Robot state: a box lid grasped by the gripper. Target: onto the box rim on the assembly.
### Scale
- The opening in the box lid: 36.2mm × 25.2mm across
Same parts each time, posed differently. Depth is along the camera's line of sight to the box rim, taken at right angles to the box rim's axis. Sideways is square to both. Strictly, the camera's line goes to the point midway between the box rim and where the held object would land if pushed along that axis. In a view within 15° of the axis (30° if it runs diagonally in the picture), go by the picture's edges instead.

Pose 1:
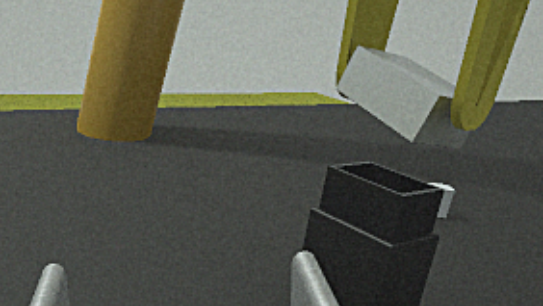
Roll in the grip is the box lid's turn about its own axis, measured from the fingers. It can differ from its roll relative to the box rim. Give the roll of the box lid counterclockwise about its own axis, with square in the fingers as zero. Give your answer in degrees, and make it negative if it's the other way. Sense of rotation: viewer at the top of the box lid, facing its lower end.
-7
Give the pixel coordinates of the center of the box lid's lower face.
x=396, y=118
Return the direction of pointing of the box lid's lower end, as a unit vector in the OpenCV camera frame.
[-0.34, 0.79, 0.50]

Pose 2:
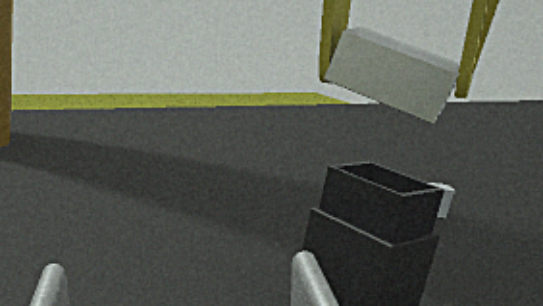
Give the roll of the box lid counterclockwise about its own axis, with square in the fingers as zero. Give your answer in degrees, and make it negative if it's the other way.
0
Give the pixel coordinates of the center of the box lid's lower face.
x=384, y=95
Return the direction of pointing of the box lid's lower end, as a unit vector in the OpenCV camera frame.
[-0.27, 0.83, 0.49]

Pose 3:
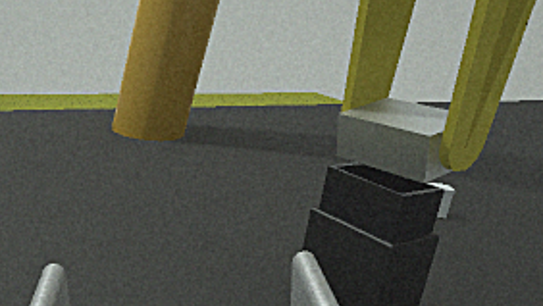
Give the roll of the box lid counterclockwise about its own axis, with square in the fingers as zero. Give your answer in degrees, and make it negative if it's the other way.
0
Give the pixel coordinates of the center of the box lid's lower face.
x=402, y=159
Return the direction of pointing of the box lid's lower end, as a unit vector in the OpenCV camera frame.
[0.07, 0.88, 0.47]
